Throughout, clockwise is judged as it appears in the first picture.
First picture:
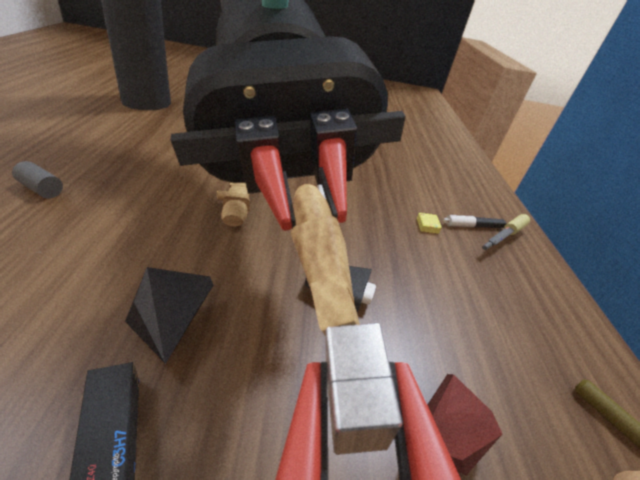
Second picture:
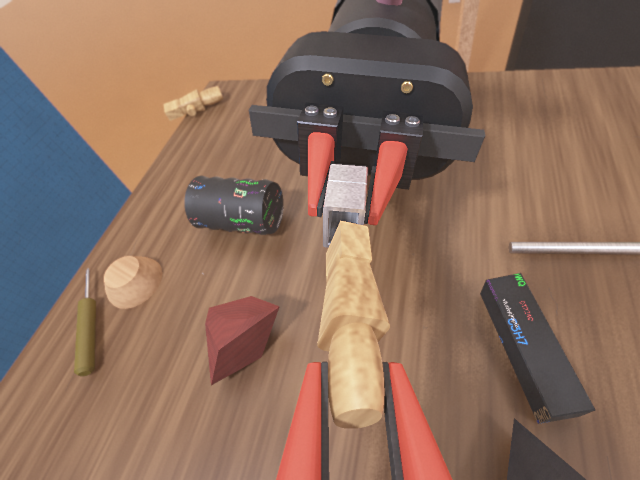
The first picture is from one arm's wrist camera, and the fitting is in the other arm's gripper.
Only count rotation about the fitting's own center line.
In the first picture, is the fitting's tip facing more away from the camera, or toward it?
toward
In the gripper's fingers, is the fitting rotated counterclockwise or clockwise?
counterclockwise
